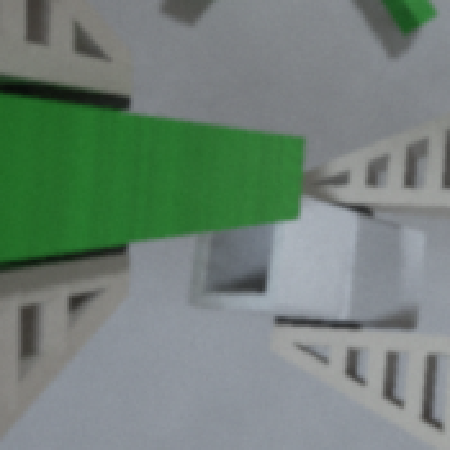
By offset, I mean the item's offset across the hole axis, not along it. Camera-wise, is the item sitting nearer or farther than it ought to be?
nearer
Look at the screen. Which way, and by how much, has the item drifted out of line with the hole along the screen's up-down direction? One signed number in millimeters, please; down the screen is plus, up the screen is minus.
-12 mm
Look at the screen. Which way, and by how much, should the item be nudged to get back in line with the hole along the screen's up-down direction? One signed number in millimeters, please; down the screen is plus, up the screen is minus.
+12 mm
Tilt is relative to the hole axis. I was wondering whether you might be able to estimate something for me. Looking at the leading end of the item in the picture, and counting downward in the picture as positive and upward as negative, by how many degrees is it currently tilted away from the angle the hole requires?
-7°
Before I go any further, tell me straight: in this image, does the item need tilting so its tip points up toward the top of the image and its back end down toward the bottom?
No
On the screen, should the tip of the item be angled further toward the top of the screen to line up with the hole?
No
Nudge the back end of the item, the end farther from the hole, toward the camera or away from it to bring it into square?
Away from it
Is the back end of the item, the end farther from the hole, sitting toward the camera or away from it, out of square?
Toward the camera
